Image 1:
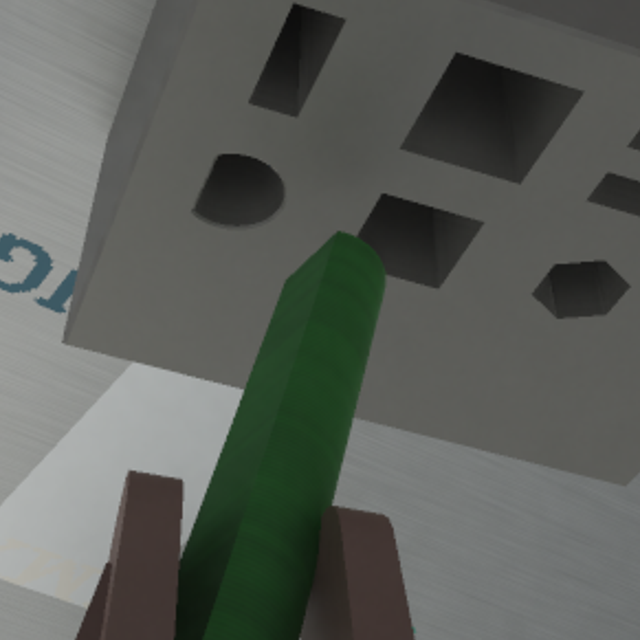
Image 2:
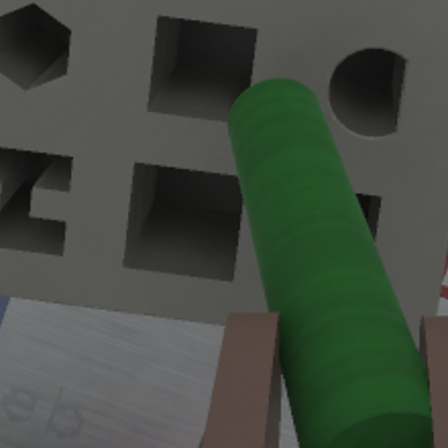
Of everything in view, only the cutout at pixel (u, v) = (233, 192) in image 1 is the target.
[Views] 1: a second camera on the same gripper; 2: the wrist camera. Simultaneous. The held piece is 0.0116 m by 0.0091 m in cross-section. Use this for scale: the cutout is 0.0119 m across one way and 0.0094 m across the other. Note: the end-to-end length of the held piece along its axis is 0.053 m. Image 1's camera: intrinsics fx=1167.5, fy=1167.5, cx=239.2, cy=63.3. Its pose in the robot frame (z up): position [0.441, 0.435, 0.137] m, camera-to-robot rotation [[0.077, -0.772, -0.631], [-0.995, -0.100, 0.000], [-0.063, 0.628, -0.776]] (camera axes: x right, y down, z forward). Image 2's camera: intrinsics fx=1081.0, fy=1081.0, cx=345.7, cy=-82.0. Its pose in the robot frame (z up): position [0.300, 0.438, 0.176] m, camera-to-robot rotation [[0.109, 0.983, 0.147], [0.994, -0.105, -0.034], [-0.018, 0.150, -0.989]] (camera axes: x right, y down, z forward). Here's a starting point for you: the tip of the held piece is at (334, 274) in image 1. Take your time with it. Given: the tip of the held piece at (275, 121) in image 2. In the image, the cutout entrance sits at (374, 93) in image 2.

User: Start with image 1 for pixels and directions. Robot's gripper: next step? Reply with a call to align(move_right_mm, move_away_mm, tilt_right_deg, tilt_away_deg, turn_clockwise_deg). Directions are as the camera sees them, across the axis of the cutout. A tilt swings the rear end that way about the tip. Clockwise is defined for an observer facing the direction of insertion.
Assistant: align(-11.8, -1.8, 11, 13, -16)
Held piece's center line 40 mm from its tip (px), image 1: (243, 559)
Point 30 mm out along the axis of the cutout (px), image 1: (213, 413)
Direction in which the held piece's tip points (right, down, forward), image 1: [0.25, -0.42, 0.87]
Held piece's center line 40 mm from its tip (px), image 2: (346, 351)
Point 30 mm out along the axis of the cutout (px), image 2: (376, 185)
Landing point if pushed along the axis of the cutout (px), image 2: (281, 95)
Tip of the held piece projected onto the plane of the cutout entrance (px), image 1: (334, 209)
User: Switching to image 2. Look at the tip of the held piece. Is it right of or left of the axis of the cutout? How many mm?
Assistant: Left, 11.9 mm
